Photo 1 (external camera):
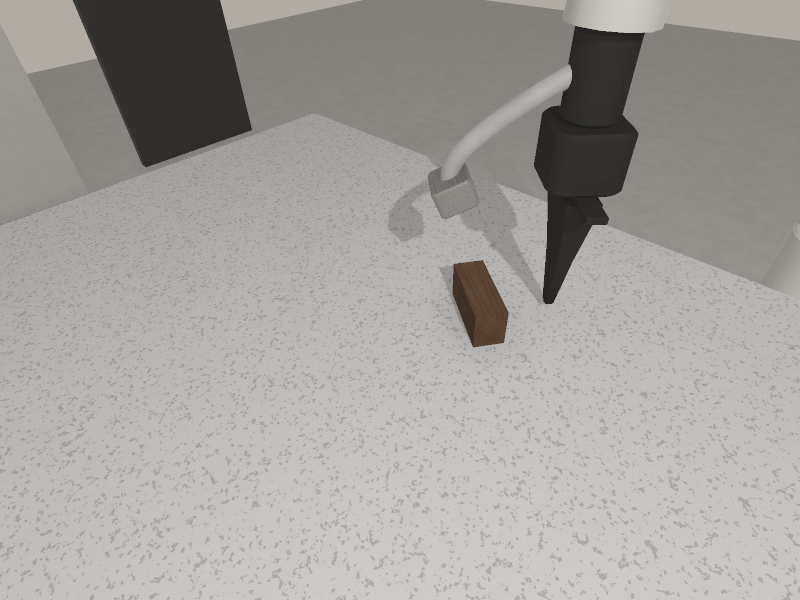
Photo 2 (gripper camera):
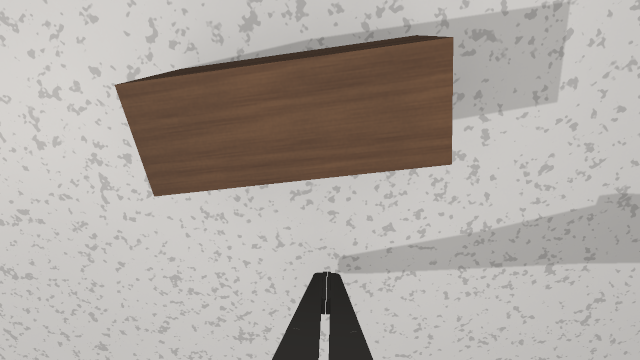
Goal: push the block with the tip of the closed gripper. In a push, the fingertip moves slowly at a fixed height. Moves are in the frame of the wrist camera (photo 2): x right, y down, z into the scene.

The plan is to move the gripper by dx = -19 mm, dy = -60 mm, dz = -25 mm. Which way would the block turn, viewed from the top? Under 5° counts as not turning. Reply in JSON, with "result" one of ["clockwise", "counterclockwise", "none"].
{"result": "clockwise"}
